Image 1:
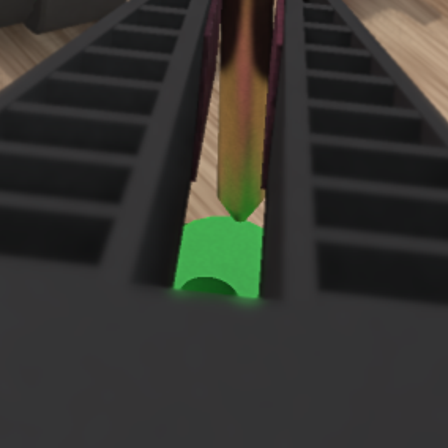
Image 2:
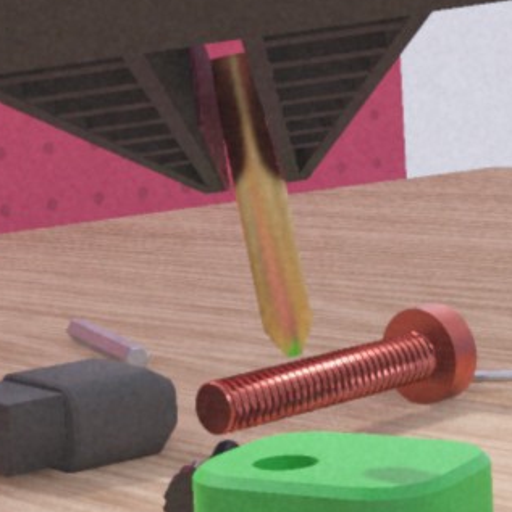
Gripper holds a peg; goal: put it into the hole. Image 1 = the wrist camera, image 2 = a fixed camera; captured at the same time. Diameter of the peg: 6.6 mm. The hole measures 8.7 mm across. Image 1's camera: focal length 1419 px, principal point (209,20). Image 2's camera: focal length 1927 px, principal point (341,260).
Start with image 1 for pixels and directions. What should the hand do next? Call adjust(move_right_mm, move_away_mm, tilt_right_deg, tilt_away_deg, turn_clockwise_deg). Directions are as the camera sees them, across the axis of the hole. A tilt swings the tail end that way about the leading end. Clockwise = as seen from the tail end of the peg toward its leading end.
adjust(-1.7, -2.8, 9, -3, 0)
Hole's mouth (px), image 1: (209,299)
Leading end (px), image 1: (239,217)
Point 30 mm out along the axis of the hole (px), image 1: (245,134)
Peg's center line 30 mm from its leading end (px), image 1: (246,26)
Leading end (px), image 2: (294,355)
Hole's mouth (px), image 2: (285,462)
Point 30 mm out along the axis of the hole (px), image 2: (272,232)
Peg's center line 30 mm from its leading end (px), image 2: (247,128)
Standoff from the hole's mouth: 13.5 mm
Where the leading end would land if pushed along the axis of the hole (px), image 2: (300,457)
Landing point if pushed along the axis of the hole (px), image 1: (224,287)

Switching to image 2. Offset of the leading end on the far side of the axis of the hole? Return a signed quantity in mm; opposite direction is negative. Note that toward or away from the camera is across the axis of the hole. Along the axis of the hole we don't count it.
2.7

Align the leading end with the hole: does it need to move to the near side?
Yes

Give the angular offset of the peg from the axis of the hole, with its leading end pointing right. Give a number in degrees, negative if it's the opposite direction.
8
